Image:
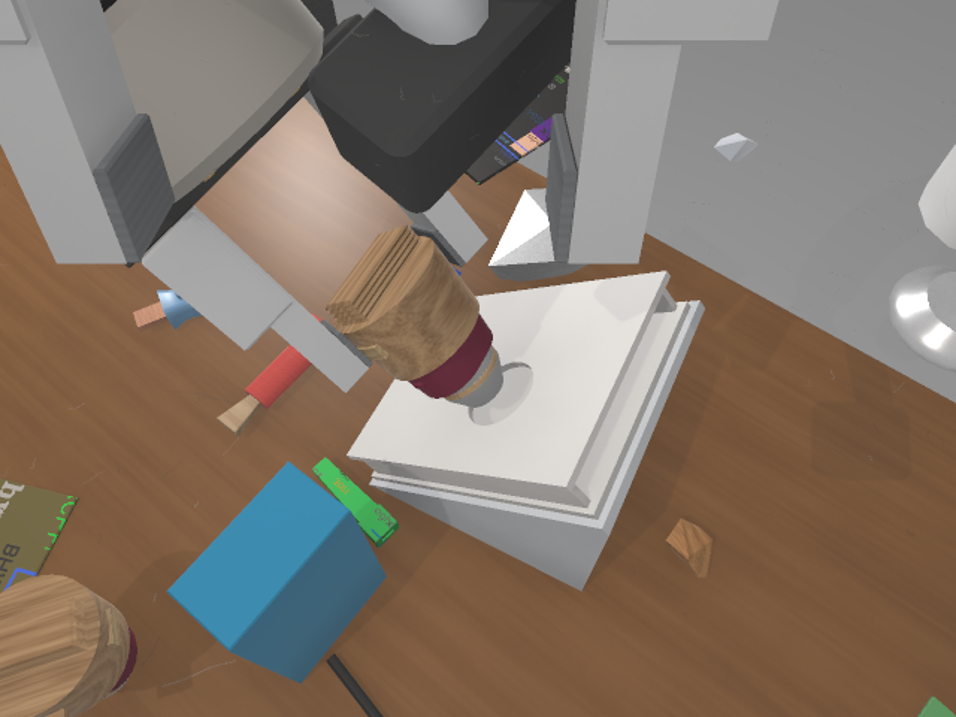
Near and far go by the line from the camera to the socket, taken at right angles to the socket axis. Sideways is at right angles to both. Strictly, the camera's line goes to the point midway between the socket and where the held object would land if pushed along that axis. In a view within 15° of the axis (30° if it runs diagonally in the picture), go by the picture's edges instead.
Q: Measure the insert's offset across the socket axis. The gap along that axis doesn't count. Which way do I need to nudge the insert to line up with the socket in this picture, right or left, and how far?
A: Right, 3 mm
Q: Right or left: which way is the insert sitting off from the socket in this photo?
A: left
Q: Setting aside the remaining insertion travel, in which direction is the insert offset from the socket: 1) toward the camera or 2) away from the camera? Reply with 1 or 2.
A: 2
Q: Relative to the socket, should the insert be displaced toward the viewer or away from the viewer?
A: Toward the viewer
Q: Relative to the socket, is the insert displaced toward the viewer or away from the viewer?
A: Away from the viewer
